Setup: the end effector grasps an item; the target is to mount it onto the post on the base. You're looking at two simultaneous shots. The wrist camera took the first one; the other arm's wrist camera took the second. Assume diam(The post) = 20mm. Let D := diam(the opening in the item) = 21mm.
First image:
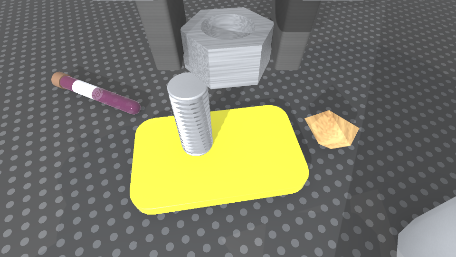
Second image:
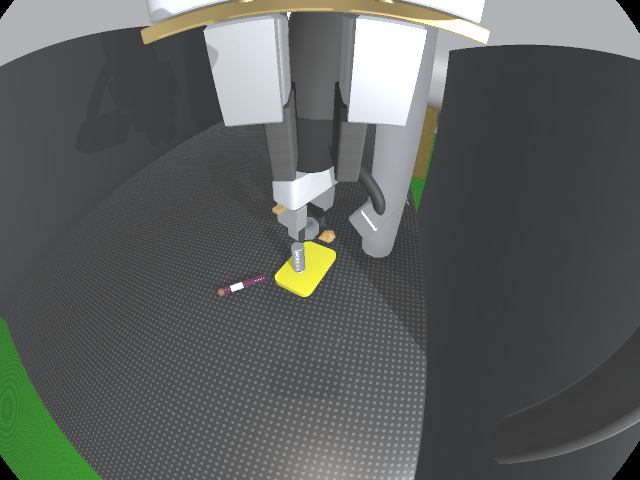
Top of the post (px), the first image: (187, 84)
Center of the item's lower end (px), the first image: (228, 64)
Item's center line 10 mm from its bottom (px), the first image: (228, 42)
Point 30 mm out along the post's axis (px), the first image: (176, 25)
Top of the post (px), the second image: (297, 246)
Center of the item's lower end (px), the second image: (306, 232)
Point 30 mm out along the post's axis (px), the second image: (296, 230)
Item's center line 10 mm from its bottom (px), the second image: (306, 227)
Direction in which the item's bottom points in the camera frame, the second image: [0.06, 0.77, 0.63]
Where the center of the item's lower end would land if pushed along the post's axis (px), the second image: (306, 239)
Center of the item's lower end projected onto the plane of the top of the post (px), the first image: (228, 86)
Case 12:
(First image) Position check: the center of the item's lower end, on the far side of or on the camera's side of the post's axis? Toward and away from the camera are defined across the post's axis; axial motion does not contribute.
Camera's side
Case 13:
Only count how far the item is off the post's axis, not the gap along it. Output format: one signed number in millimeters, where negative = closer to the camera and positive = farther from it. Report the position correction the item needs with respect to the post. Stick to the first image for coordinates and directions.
3.4
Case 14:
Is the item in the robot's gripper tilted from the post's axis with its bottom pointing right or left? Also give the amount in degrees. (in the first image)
0.4° left
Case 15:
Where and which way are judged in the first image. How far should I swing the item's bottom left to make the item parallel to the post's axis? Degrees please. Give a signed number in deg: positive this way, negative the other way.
-0.4
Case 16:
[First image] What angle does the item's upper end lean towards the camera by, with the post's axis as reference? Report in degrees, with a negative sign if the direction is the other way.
-4.1
